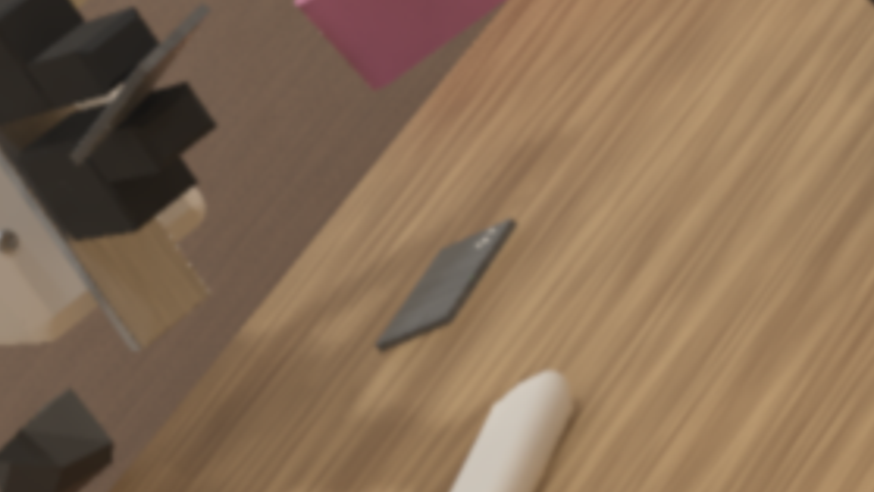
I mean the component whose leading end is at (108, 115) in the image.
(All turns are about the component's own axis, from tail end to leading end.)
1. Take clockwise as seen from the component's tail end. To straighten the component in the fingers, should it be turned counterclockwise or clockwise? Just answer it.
Counterclockwise
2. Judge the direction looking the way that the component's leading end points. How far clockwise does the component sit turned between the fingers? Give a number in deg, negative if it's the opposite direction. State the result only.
19
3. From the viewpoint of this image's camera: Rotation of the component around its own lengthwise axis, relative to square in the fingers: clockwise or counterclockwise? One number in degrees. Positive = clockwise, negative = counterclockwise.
-19
